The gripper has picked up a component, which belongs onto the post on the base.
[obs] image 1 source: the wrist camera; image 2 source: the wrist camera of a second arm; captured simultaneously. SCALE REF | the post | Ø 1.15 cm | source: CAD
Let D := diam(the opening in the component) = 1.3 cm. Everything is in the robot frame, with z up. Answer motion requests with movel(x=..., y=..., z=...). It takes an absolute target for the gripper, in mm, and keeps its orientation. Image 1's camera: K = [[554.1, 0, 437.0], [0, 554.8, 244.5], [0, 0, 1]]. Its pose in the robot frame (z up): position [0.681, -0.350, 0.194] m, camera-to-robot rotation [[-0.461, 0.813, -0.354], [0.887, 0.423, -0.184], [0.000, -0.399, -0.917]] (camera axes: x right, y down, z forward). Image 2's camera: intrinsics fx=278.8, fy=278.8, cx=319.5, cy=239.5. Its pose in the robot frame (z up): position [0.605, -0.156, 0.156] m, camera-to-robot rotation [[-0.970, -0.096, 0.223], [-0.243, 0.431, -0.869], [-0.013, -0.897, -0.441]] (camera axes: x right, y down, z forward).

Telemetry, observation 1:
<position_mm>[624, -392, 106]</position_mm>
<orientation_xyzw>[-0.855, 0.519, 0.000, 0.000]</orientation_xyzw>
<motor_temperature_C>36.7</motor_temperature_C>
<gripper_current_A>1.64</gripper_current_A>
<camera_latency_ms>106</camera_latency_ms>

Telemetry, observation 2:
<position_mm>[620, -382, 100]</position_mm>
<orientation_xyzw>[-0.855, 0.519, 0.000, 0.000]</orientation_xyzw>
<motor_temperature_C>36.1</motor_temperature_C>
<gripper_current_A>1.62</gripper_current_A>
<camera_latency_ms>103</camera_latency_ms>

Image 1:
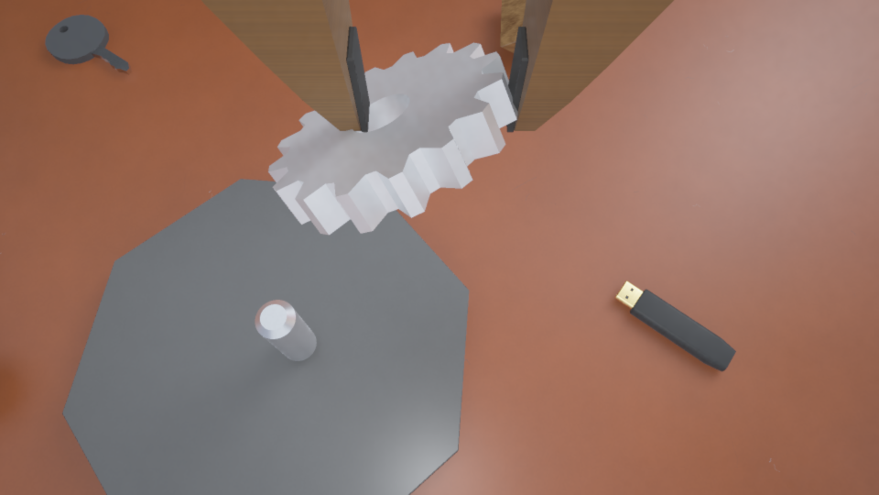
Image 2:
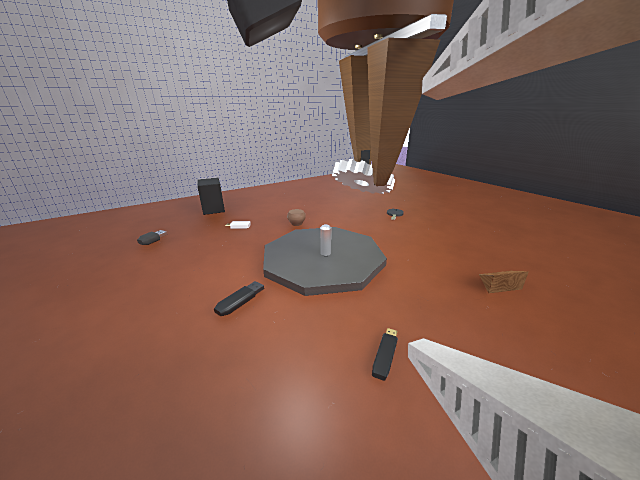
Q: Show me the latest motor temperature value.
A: 36.1 C
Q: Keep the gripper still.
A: movel(x=620, y=-382, z=100)
